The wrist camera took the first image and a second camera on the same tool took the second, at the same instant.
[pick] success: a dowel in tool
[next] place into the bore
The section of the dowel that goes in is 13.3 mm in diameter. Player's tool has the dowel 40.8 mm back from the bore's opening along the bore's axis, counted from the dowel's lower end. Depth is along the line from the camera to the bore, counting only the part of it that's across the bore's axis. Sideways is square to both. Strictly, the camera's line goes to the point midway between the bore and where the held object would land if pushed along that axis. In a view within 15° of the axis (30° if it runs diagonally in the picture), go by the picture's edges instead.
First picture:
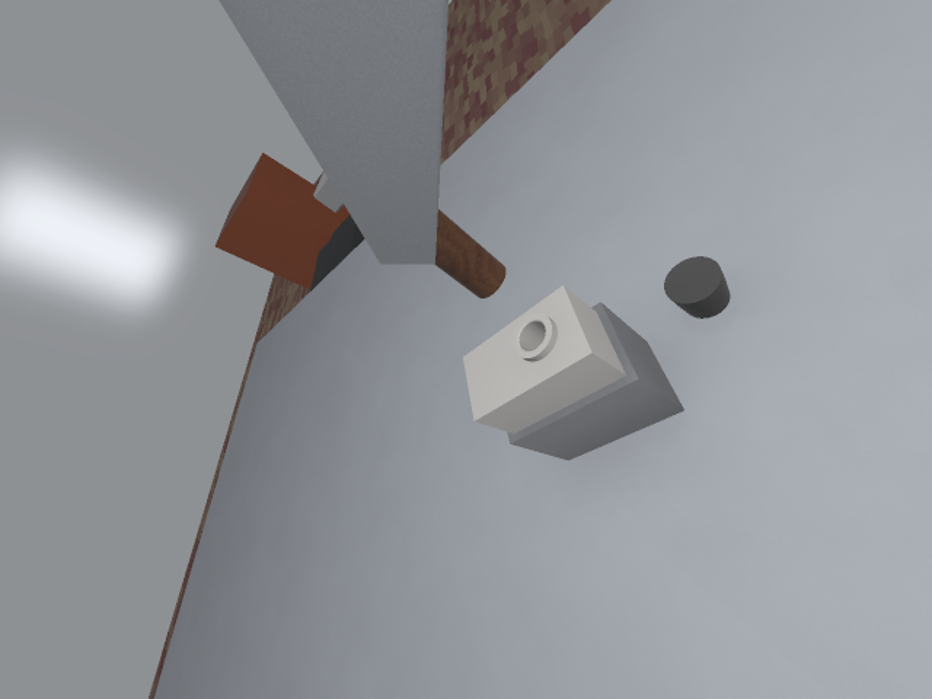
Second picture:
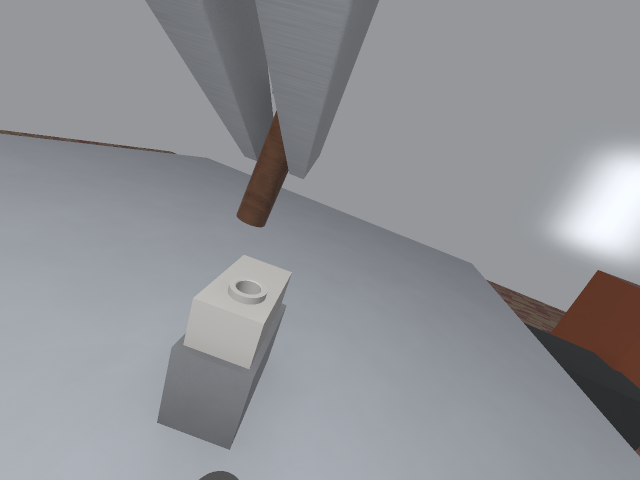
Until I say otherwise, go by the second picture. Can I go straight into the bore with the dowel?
No. Tilt the dowel's tail end 7 deg left and 3 deg farther from the camera, pivoting on its tip. Move the dowel 7.6 mm right and 11.1 mm farther from the camera. Then guide it straight in.
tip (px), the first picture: [490, 281]
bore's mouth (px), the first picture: [531, 335]
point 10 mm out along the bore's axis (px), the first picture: [516, 326]
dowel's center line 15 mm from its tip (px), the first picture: [458, 255]
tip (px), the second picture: [251, 219]
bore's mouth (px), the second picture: [249, 286]
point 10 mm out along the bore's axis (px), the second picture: [253, 270]
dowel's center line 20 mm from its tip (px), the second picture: [267, 179]
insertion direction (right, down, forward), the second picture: [-0.32, 0.90, 0.30]
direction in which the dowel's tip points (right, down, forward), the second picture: [-0.44, 0.84, 0.32]
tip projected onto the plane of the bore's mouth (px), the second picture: [231, 295]
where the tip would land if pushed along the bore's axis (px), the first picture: [558, 327]
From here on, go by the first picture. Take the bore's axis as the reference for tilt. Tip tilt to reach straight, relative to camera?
6° away from the camera.
